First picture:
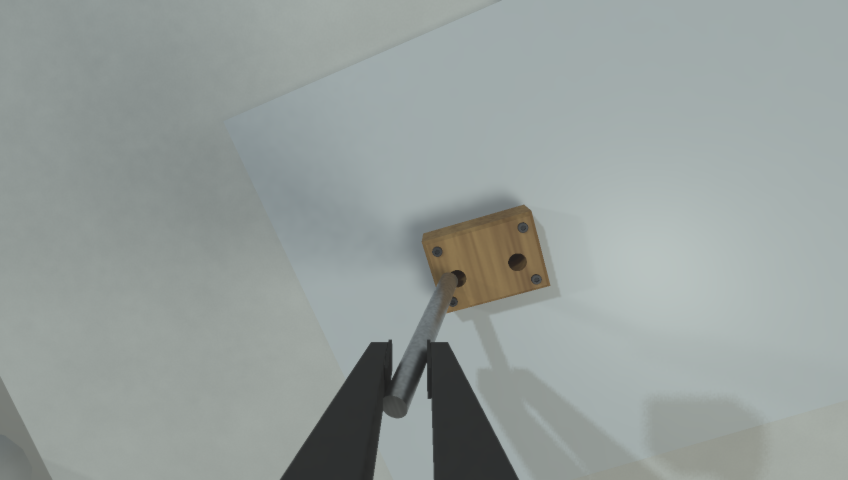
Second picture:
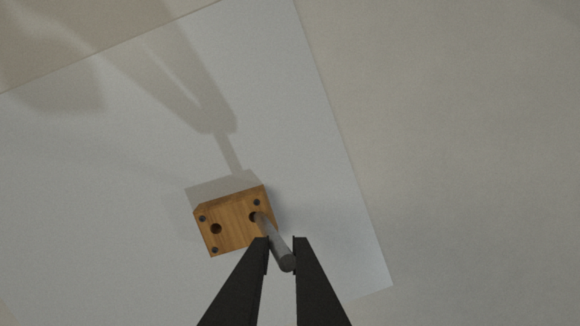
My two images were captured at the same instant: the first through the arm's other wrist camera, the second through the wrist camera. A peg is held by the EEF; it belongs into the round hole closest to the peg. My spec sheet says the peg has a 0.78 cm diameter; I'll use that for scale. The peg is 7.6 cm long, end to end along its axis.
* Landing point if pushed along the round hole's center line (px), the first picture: (449, 279)
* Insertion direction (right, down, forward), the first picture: [0.04, -0.22, 0.97]
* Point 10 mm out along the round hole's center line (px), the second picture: (253, 223)
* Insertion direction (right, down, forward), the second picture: [-0.04, -0.22, 0.98]
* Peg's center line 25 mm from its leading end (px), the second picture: (266, 227)

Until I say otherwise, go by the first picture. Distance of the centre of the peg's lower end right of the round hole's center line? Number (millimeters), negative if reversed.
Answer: -3
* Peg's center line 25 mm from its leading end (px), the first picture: (436, 310)

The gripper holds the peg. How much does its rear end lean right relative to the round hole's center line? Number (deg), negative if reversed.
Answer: -13.2

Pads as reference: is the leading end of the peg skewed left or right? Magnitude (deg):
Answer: 14.7° right

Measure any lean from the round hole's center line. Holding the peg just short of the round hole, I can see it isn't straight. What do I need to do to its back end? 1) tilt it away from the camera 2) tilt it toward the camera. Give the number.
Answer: 2
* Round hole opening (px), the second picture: (254, 217)
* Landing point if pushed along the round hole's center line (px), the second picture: (259, 216)
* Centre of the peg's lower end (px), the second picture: (259, 217)
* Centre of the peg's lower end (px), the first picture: (449, 280)
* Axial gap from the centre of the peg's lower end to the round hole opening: 1 mm
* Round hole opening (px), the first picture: (457, 278)
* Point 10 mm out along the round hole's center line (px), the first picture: (458, 286)
